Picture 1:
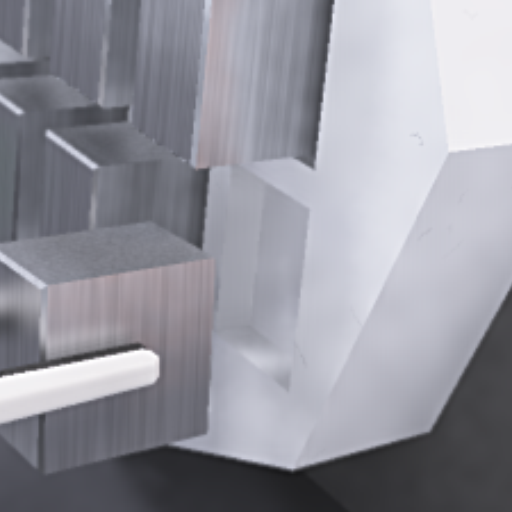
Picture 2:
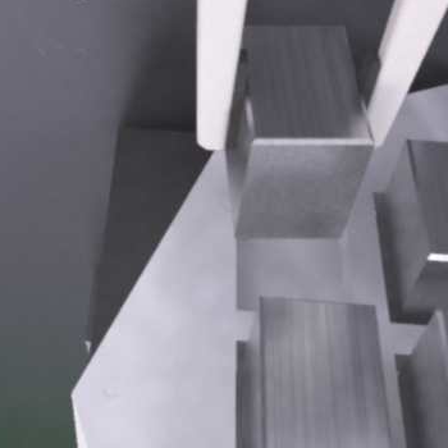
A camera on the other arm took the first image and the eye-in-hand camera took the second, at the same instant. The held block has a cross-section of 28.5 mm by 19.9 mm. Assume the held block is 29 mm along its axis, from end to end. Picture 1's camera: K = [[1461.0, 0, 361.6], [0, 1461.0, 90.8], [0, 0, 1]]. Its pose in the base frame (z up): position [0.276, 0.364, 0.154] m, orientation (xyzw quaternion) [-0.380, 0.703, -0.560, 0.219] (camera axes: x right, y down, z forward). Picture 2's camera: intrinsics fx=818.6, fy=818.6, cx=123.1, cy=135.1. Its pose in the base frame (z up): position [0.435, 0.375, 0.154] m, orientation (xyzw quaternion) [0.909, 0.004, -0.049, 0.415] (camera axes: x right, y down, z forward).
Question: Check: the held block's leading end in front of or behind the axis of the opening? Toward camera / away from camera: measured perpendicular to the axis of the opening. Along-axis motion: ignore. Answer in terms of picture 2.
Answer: Behind
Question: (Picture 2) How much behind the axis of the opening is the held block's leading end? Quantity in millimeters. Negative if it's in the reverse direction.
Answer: 2.2
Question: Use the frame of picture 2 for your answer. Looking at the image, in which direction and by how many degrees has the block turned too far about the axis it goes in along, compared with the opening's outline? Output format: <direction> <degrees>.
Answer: counterclockwise 5
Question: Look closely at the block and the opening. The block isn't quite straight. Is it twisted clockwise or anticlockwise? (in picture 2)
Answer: anticlockwise
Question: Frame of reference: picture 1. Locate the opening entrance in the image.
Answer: [259, 274]
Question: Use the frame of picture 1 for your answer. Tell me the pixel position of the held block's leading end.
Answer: [182, 324]
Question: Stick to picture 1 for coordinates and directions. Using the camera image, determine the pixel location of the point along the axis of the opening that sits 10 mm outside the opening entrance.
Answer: [208, 283]
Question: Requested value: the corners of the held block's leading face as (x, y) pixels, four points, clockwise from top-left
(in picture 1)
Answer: [156, 226], [216, 259], [209, 427], [150, 384]
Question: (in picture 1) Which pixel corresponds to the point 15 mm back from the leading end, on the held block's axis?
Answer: [96, 341]
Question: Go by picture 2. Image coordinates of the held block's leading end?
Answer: [277, 180]
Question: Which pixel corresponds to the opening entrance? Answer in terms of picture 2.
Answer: [292, 246]
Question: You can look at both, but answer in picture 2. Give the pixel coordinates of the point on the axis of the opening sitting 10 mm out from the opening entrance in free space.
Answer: [300, 219]
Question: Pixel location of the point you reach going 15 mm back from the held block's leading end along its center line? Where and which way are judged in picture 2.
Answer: [289, 130]
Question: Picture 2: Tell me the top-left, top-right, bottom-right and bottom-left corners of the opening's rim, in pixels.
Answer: [236, 182], [342, 189], [356, 320], [235, 310]
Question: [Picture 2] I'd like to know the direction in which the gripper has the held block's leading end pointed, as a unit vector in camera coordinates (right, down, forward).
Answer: [0.00, 0.65, 0.76]
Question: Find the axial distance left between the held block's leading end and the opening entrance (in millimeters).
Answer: 17.6 mm
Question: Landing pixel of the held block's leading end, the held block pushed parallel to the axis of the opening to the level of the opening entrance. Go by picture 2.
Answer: [266, 230]
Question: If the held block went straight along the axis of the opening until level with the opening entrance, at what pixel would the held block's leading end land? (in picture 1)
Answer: [275, 306]
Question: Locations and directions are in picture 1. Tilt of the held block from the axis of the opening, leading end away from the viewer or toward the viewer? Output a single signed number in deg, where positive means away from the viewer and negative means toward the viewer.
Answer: 0
